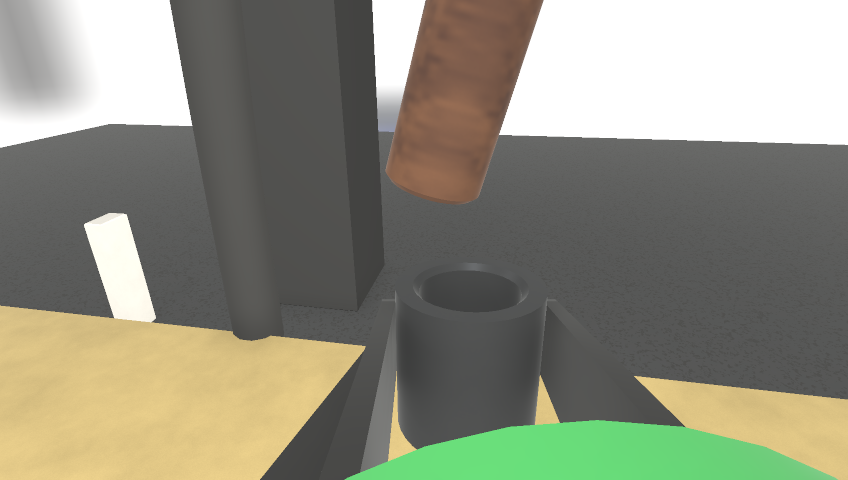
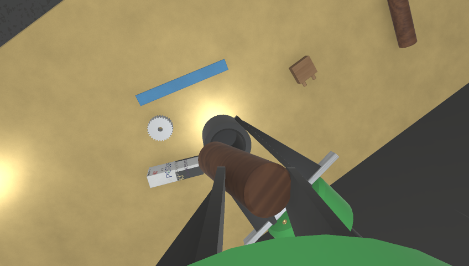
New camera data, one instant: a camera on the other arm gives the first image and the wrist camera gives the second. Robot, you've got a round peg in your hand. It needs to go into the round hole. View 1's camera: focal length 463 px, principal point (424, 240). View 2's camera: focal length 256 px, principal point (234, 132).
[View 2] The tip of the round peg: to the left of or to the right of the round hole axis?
left

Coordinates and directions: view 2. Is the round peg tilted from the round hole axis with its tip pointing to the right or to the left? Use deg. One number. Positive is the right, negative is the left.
-16

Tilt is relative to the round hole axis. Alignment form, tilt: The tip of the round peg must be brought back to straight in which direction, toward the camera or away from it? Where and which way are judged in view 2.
The tip must be brought back 2° toward the camera.

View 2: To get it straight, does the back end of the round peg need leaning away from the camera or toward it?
Away from the camera
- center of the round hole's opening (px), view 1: (470, 284)
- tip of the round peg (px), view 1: (431, 186)
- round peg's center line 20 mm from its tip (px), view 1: (450, 118)
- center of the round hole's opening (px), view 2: (228, 146)
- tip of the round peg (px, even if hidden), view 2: (214, 158)
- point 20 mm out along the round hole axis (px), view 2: (231, 153)
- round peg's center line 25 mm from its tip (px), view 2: (225, 164)
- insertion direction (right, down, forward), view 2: [-0.16, -0.23, 0.96]
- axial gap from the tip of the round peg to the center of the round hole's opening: 27.0 mm
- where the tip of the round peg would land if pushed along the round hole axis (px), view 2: (212, 148)
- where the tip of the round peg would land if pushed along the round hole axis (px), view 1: (430, 271)
